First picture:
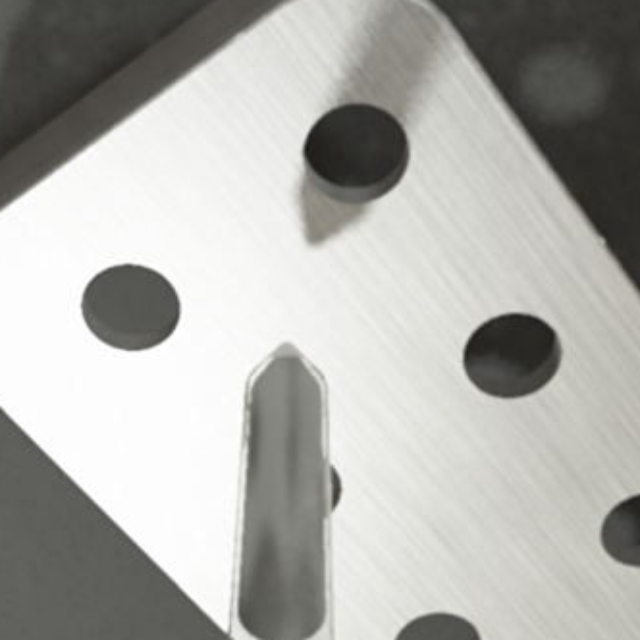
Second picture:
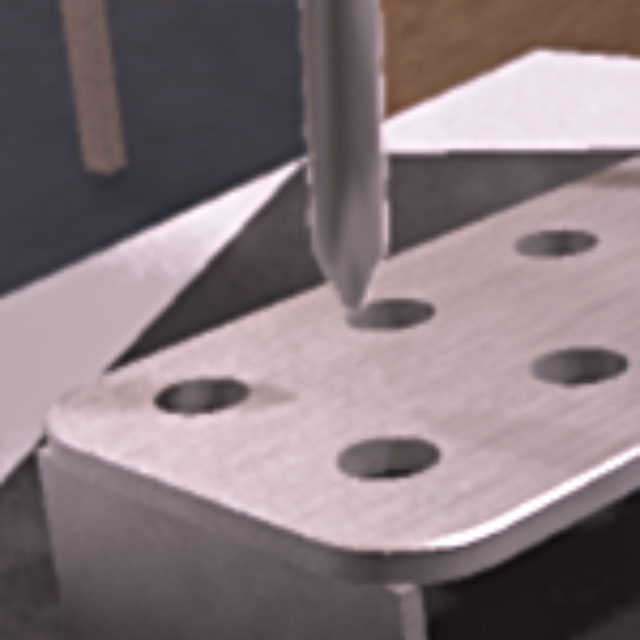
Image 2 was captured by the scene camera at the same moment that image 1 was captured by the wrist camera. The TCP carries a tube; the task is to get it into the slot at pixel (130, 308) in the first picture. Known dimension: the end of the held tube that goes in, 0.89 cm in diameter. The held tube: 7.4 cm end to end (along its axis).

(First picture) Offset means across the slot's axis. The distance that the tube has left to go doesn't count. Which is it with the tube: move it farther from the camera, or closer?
Move it farther from the camera, 2.6 mm.
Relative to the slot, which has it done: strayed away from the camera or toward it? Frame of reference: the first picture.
toward
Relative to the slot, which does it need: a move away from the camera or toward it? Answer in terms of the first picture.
away
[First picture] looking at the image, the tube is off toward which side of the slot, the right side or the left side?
the right side
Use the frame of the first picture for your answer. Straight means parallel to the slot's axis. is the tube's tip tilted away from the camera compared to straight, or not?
no
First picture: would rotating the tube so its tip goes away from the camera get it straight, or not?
yes
